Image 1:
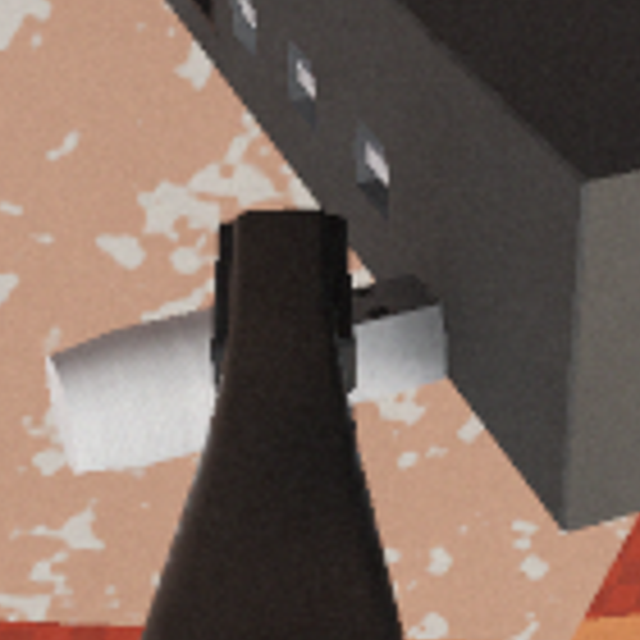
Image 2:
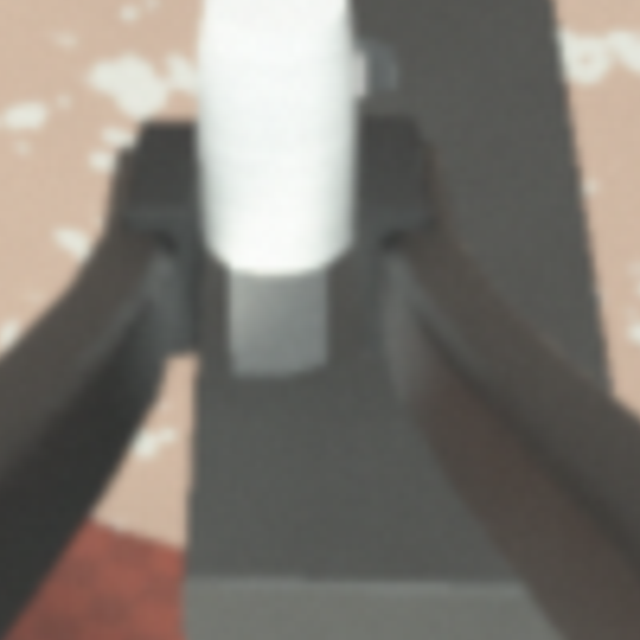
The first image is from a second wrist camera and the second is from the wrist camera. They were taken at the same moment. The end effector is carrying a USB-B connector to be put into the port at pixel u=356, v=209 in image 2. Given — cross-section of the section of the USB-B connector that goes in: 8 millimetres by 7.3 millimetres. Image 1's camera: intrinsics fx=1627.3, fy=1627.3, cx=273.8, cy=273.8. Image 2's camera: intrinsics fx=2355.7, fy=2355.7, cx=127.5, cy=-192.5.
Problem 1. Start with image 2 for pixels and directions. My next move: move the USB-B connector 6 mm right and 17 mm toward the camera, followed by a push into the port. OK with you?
No. That move goes the wrong way. Move the USB-B connector 6 mm right and 17 mm away from the camera. Then push it straight in.
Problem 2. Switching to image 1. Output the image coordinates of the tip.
[429, 321]
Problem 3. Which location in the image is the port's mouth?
[371, 168]
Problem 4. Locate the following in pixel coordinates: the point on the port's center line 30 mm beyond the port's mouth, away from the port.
[69, 234]
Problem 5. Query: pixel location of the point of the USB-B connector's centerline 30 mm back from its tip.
[107, 402]
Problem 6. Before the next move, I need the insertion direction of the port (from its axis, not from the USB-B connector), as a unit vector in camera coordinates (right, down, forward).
[0.94, -0.22, 0.25]
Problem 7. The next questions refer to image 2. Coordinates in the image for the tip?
[278, 339]
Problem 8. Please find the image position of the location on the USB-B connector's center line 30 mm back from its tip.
[276, 41]
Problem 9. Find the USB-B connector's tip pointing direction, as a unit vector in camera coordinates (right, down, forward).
[0.04, 0.84, 0.53]
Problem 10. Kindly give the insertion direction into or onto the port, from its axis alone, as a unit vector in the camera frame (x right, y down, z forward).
[0.04, 0.85, 0.52]
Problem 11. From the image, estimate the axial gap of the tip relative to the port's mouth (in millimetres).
2 mm
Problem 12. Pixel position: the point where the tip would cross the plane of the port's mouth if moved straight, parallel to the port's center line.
[278, 353]
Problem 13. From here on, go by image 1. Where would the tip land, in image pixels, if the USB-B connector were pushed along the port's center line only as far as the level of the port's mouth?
[445, 317]
